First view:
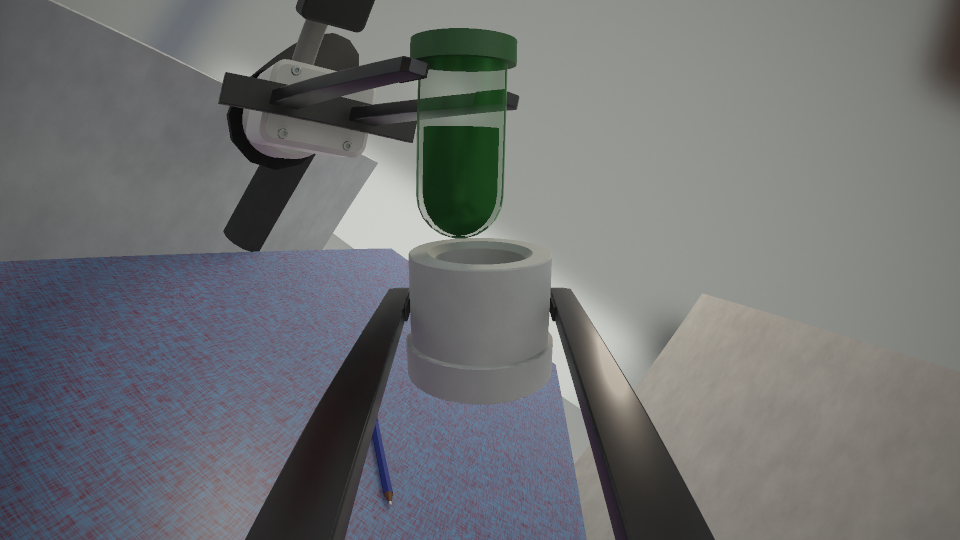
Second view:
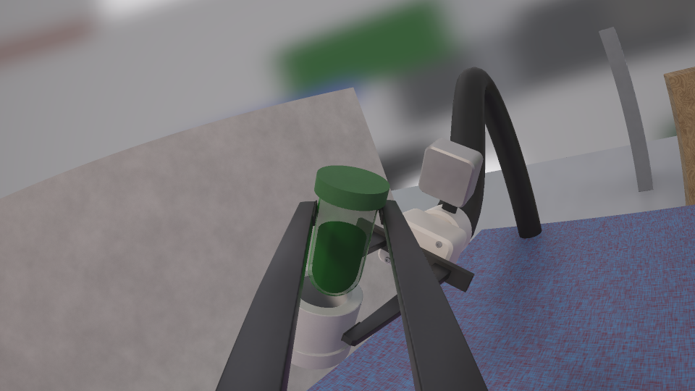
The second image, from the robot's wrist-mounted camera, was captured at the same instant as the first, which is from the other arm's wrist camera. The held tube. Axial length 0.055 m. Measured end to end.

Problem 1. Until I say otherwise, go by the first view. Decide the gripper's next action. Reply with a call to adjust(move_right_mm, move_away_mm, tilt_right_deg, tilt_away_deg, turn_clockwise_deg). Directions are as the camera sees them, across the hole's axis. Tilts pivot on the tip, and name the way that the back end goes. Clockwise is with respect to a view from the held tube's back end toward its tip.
adjust(5.9, -2.4, -1, -1, 0)
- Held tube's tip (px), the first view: (459, 237)
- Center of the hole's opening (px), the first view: (480, 251)
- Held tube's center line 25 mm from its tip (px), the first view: (460, 147)
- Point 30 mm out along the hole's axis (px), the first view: (481, 141)
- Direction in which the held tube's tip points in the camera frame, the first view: [-0.03, 0.97, 0.24]
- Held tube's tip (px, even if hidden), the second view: (330, 289)
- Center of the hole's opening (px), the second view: (322, 287)
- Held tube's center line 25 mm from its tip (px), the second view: (340, 243)
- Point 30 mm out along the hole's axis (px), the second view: (334, 233)
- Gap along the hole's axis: 3.6 mm
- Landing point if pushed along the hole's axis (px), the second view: (329, 295)
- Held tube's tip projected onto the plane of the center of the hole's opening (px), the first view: (459, 249)
